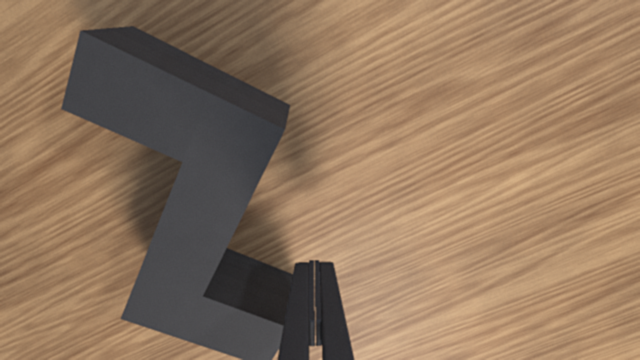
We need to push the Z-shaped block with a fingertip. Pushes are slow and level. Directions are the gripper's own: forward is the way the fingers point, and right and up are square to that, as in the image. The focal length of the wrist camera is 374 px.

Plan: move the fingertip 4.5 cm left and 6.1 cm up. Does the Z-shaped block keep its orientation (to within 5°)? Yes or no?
No

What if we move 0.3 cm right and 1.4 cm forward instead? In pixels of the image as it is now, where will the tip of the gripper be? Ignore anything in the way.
[320, 250]
